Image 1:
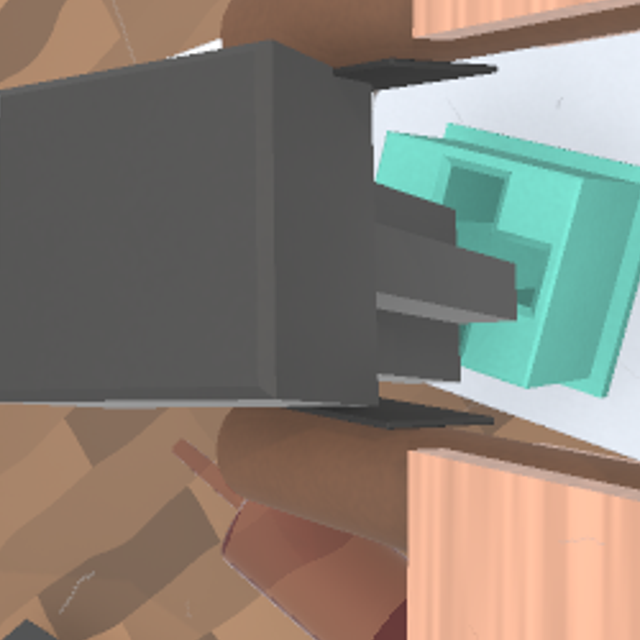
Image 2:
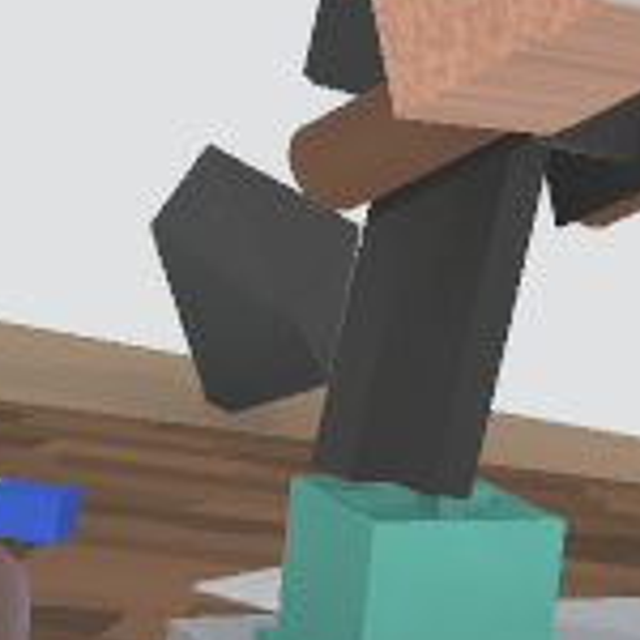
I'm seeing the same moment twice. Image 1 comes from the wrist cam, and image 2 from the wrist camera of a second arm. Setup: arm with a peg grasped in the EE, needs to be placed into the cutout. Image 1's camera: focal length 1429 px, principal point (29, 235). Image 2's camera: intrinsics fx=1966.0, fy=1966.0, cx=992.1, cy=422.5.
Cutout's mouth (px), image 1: (452, 255)
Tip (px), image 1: (431, 296)
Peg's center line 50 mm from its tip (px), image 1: (208, 249)
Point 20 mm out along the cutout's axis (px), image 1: (371, 255)
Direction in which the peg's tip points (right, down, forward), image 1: [0.63, 0.12, 0.77]
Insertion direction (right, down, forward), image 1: [0.66, 0.01, 0.75]
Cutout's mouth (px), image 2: (428, 497)
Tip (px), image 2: (391, 476)
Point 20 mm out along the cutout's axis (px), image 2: (445, 340)
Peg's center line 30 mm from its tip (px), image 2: (445, 240)
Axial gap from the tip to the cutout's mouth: 2.7 mm
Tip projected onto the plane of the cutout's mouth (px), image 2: (389, 497)
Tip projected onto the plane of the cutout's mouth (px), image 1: (441, 296)

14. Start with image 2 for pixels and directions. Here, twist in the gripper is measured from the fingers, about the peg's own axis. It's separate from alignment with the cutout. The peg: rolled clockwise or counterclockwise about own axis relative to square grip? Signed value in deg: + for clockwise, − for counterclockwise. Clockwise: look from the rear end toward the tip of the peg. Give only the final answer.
-5

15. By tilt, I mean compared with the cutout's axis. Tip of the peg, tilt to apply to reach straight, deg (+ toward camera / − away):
-2°

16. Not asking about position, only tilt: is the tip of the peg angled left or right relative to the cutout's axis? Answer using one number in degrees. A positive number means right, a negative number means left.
-7

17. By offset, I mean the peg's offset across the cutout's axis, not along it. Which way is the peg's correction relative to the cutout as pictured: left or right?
Right

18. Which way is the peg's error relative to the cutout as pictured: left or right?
Left

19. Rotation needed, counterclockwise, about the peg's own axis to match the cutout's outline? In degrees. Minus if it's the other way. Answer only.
-20

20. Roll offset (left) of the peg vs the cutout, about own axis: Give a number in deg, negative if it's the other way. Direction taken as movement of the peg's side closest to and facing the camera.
-20

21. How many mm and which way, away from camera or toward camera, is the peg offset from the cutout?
2.1 mm toward the camera.

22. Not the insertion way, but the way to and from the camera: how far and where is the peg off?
2.1 mm too close to the camera

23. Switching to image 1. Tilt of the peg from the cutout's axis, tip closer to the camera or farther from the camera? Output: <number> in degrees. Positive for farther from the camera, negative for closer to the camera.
3

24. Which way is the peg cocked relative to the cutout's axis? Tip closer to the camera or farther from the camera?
Farther
